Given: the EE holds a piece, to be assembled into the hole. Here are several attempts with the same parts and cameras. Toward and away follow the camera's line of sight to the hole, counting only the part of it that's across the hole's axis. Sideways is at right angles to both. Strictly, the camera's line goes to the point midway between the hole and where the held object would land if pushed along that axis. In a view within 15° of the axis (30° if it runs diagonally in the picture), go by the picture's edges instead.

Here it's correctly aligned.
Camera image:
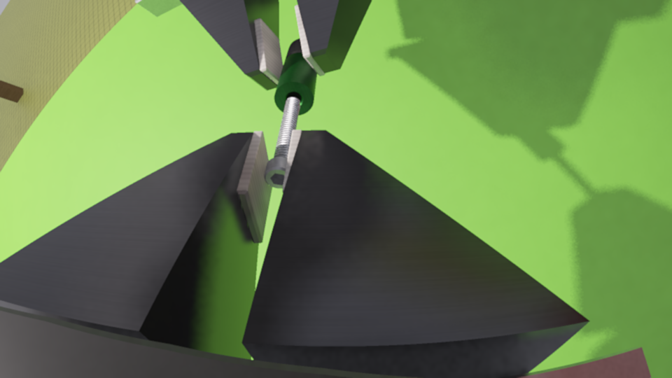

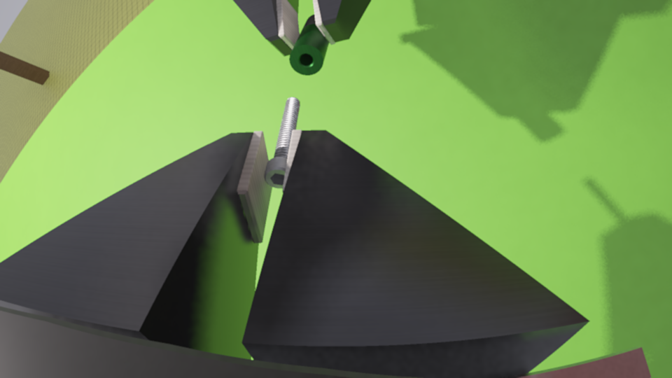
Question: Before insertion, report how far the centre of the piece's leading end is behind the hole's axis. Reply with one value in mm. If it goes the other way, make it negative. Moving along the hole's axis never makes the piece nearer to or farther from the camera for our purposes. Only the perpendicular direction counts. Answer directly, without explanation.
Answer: 2
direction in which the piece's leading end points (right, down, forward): [0.01, -0.70, 0.71]

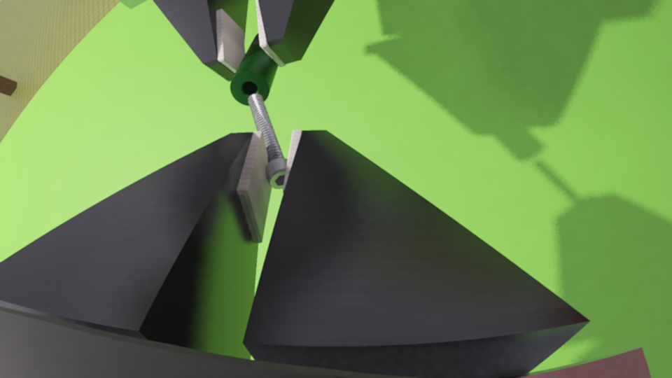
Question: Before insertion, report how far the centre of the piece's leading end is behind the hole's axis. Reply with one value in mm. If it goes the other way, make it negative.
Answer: 1
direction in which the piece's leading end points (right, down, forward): [-0.35, -0.73, 0.59]

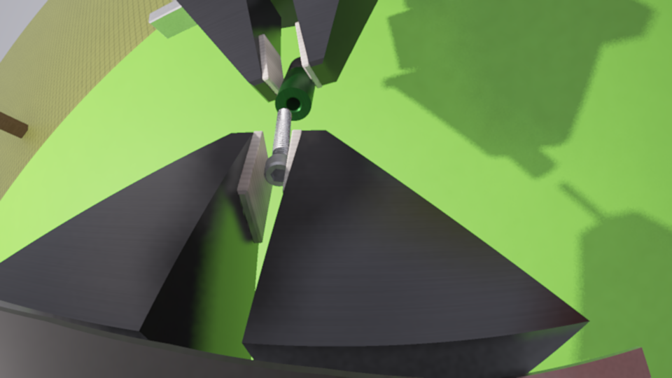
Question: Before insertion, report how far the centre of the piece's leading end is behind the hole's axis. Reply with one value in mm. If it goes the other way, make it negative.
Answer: 0
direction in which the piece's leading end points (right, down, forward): [-0.09, -0.58, 0.81]

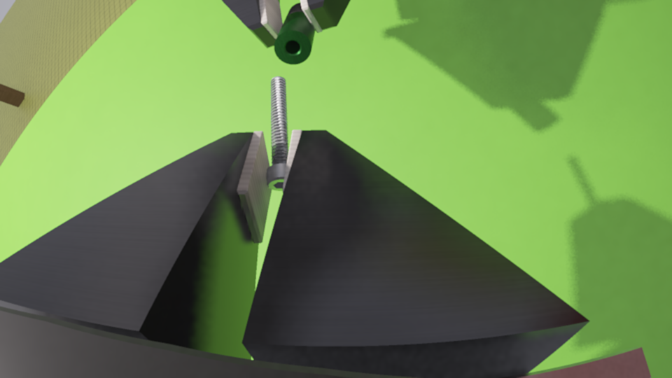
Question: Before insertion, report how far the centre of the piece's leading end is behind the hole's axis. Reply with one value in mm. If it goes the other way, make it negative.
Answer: 3
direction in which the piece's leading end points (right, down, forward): [-0.11, -0.89, 0.44]

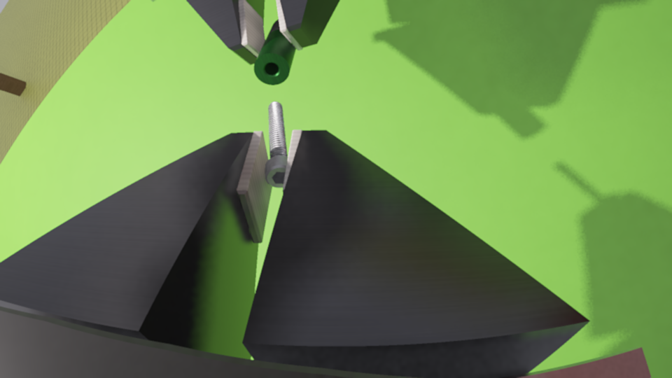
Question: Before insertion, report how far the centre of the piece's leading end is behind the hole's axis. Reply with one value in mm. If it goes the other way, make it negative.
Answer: 3
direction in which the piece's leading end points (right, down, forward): [-0.17, -0.66, 0.74]
